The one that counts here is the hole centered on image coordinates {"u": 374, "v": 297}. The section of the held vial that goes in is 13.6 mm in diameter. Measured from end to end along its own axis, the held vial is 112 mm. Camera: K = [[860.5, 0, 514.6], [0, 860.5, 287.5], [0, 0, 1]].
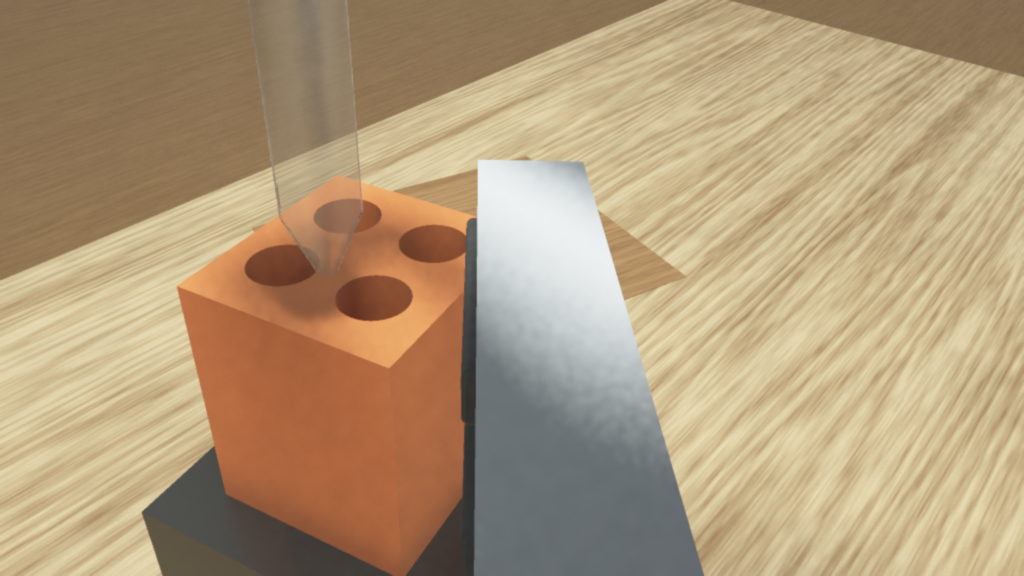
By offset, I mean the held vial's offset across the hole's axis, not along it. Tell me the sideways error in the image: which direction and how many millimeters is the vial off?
Left, 8 mm

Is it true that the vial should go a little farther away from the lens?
Yes
